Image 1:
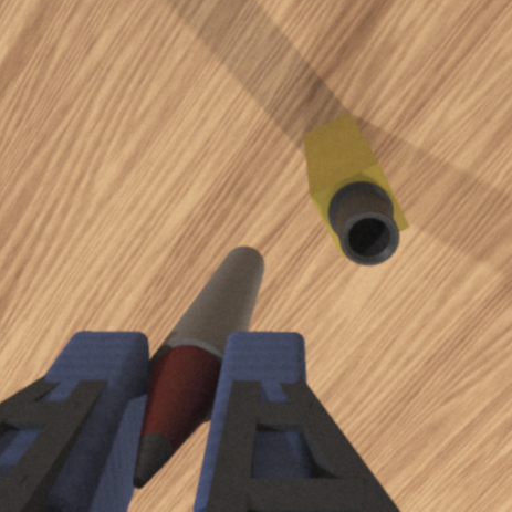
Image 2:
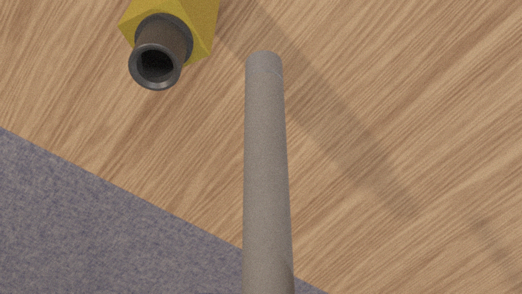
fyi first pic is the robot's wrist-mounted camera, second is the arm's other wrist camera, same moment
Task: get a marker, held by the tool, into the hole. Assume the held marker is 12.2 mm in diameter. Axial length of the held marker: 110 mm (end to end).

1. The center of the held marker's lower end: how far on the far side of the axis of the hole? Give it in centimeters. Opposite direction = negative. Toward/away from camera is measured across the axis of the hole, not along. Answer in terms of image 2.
-1.31

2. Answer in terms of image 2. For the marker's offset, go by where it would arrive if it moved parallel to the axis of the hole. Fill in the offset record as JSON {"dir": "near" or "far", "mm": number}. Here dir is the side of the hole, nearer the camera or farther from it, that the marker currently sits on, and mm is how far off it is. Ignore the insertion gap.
{"dir": "near", "mm": 13.1}
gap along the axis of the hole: 0.62 cm
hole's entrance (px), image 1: (369, 239)

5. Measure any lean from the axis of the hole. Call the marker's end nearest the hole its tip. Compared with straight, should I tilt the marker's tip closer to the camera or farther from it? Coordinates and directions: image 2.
Farther from the camera.

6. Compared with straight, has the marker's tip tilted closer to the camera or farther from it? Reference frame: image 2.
Closer to the camera.
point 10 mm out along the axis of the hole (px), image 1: (374, 253)
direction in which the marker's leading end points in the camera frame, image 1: [0.02, -0.02, 1.00]
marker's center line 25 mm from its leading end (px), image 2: (264, 119)
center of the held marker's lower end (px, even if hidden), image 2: (263, 62)

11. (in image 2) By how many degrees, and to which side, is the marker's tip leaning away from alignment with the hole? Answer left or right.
3 degrees, left
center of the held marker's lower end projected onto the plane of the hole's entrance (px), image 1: (246, 256)
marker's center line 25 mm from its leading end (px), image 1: (235, 284)
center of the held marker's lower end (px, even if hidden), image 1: (244, 265)
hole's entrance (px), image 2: (154, 68)
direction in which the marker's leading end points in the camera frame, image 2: [-0.01, -0.78, 0.63]
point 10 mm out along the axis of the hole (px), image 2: (149, 82)

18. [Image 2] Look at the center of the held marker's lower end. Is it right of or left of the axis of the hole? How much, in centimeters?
3.54 cm right
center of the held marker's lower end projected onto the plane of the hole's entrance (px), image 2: (263, 54)

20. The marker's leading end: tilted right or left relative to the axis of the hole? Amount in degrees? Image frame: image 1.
1 degree left
